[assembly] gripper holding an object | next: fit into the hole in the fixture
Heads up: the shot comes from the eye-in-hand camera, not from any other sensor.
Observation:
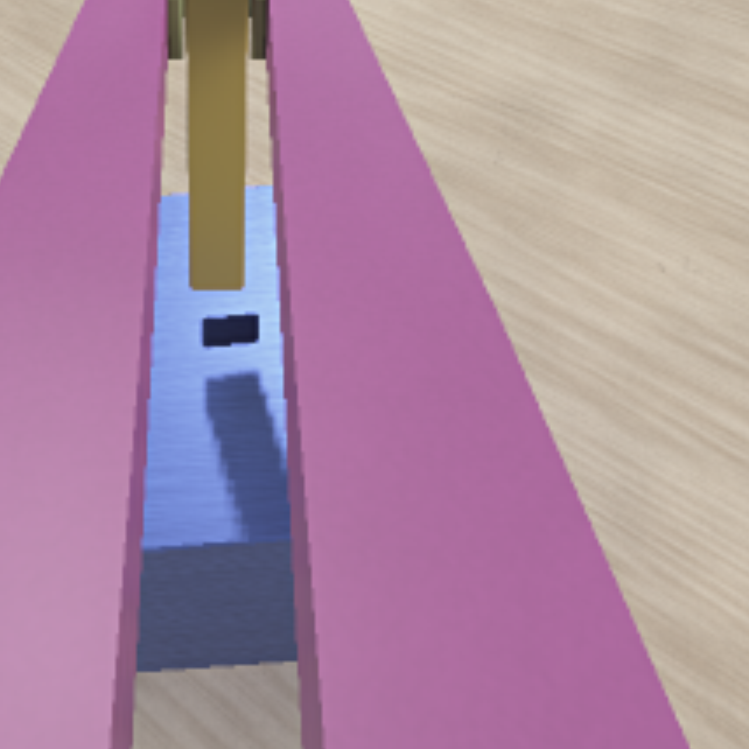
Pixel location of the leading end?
(216, 278)
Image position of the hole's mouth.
(230, 330)
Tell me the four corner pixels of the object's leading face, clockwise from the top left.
(190, 267), (243, 267), (244, 289), (189, 289)
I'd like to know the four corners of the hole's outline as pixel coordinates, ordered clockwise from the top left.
(201, 318), (258, 312), (259, 343), (201, 348)
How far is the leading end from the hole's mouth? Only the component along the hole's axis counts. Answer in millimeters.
12.2 mm
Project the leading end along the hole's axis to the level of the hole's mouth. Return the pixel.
(228, 330)
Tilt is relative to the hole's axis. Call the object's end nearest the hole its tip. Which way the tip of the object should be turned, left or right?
It should be turned to the right.
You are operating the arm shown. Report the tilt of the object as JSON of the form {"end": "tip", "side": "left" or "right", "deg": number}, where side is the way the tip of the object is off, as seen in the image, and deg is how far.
{"end": "tip", "side": "left", "deg": 9}
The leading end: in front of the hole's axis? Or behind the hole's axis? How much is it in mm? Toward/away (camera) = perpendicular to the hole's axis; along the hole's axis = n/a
0.0 mm
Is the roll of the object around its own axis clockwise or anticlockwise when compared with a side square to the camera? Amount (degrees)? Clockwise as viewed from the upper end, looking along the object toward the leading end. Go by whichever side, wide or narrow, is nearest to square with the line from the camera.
0 degrees
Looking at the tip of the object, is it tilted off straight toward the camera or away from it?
Toward
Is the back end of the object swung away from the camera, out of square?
Yes
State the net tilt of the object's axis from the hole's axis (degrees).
11 degrees
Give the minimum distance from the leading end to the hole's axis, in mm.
0.2 mm
